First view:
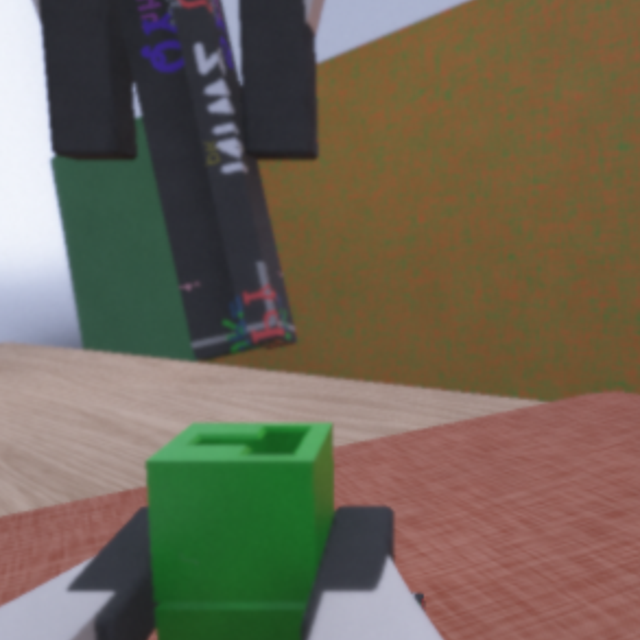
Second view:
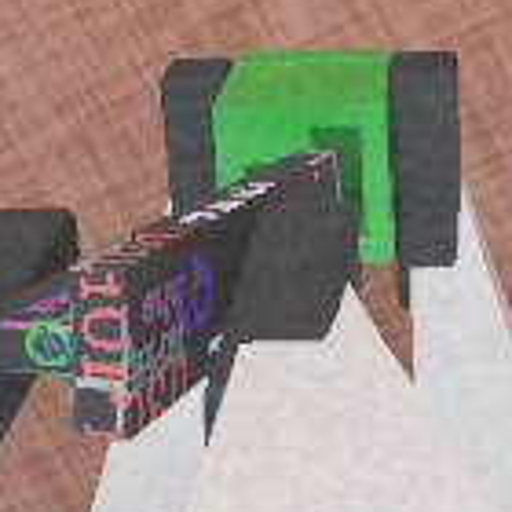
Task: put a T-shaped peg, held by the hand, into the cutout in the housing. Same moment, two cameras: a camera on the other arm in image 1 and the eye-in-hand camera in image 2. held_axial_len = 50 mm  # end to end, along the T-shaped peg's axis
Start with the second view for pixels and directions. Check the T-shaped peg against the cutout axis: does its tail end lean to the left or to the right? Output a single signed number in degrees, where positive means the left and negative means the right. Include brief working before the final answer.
Tip at (288, 203)
30 mm back along its center line: (167, 276)
If it were straight, that would be at (252, 345)
The difference has a component of 98.5 px to the left
At about 12.64 px/mm, that's 98.5 / 12.64 = 7.8 mm
Its tail end leans asin(7.8 / 30) = 15° that way, so its tip points to the right
=> +15
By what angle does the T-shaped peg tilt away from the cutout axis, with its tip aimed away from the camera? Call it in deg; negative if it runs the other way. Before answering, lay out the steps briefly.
Tip at (288, 203)
30 mm back along its center line: (167, 276)
If it were straight, that would be at (252, 345)
The difference has a component of 40.5 px nearer to the camera
At about 11.46 px/mm, that's 40.5 / 11.46 = 3.5 mm
Its tail end leans asin(3.5 / 30) = 7° that way, so its tip points further from the camera
=> +7
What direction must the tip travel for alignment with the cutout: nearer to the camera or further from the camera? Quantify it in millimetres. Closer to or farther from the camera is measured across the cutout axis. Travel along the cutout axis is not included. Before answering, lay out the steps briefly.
The second view: tip at (288, 203), cutout at (303, 186)
The first view: tip at (244, 351), cutout at (247, 439)
Let g be the gap along the axis, d the offset away from the second view's camera, and s the offset to the right in the second view
s ≈ -1.1 mm
In the second view it looks 2.0 mm out along the axis: 0.37 g + 0.93 d + 0.01 s = 2.0
In the first view it looks 10.9 mm out along the axis: 0.97 g - 0.22 d - 0.12 s = 10.9
Solving: g = 10.6 mm, d = -2.1 mm
=> 2.1 mm further
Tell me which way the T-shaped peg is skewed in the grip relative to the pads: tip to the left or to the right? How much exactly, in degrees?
13° right
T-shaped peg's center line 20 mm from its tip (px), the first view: (209, 193)
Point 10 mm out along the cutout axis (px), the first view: (244, 359)
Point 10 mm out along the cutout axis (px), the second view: (295, 222)
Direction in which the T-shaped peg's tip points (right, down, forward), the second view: [0.24, -0.07, 0.97]
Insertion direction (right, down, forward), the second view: [0.01, -0.25, 0.97]
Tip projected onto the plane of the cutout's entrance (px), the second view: (297, 166)
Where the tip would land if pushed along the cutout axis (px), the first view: (247, 435)
